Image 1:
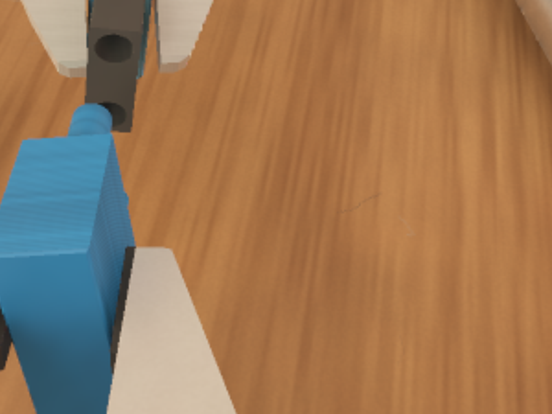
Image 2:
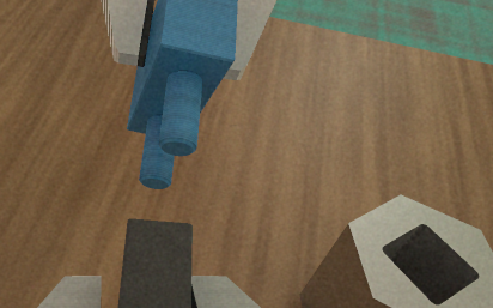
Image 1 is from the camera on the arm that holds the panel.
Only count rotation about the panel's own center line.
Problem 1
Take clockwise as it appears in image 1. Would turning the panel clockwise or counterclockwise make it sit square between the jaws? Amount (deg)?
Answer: clockwise, 7 degrees

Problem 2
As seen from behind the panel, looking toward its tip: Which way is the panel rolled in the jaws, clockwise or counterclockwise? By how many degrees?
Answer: counterclockwise, 7 degrees

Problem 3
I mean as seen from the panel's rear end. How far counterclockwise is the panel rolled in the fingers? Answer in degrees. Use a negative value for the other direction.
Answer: 7
